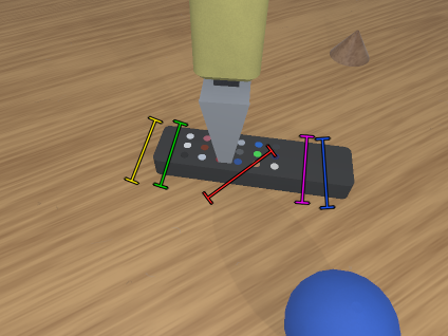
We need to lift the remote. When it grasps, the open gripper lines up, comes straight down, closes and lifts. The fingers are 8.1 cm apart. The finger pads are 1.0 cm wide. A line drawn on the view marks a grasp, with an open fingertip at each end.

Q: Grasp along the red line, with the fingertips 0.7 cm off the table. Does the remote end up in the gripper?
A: No.
